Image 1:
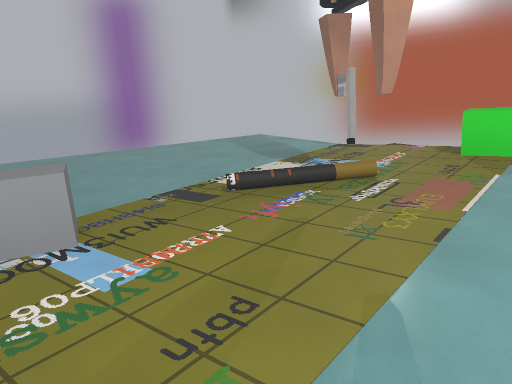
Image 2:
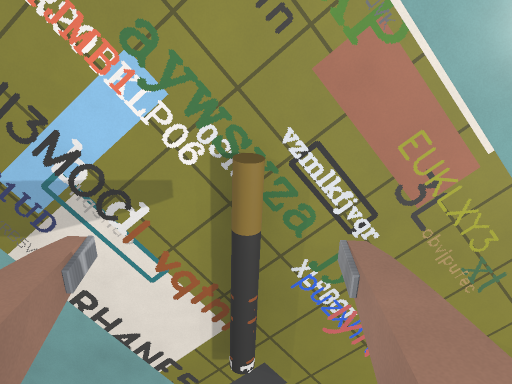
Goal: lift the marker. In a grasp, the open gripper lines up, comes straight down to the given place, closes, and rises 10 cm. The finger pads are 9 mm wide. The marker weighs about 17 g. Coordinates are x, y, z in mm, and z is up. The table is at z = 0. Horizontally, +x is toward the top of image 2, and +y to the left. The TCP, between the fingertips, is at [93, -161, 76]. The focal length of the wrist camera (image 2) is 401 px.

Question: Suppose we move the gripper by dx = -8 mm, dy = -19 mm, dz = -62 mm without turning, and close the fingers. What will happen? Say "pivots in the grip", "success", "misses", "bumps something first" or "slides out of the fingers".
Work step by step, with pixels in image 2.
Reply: Open fingertips: [181, 192] and [352, 195]
Their height above the table: 13 mm
Way in: clear.
The fingers overlap it by 3 mm from their tips.
They meet a corner or a slope.
That's too steep for friction to hold.
Answer: slides out of the fingers

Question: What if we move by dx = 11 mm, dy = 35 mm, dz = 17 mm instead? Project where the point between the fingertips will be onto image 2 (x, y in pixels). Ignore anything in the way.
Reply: [95, 245]

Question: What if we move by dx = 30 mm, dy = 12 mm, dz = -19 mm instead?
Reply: [187, 149]

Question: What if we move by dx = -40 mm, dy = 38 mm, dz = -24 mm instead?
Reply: [142, 294]

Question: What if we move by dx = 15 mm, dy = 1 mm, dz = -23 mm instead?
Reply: [218, 182]
